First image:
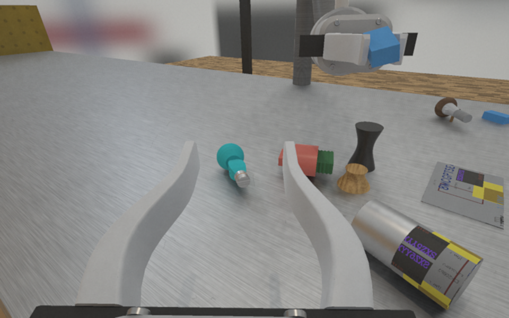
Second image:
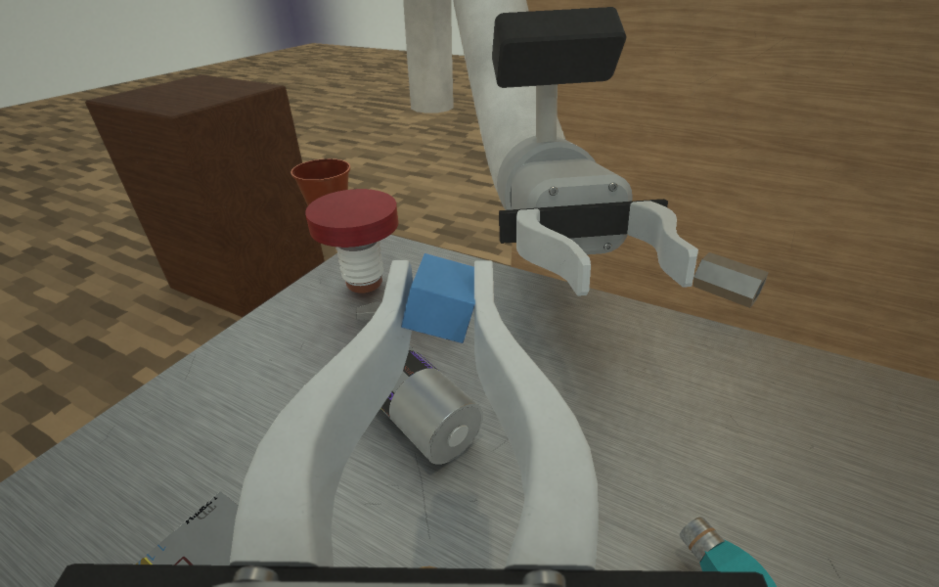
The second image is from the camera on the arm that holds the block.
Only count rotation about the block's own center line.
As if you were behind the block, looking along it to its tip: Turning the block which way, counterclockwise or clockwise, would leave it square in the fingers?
Counterclockwise

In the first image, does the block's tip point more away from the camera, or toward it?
Toward

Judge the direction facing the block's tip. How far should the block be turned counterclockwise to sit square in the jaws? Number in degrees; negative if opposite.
-16
